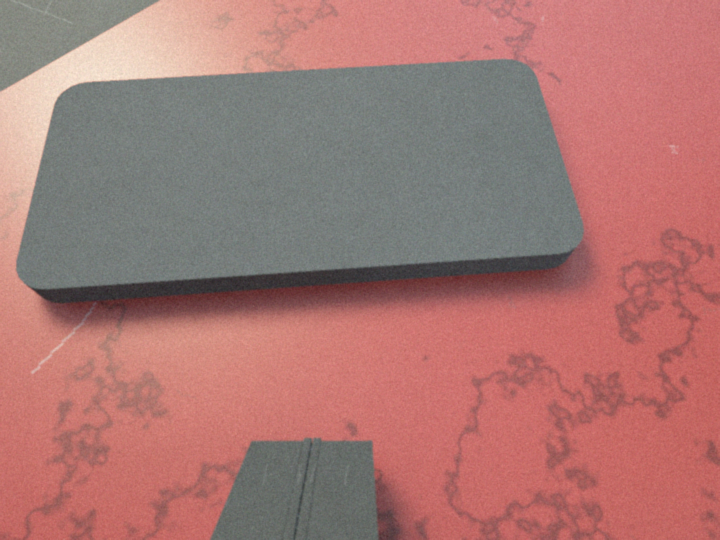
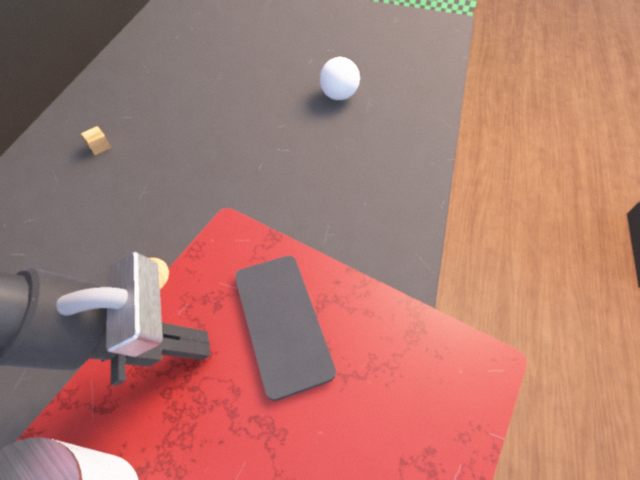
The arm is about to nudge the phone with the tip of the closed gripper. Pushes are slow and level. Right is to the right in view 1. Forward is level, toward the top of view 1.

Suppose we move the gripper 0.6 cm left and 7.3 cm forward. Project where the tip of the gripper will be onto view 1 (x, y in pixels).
(302, 187)

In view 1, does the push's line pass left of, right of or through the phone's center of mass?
Through it

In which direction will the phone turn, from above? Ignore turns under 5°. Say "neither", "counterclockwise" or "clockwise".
neither
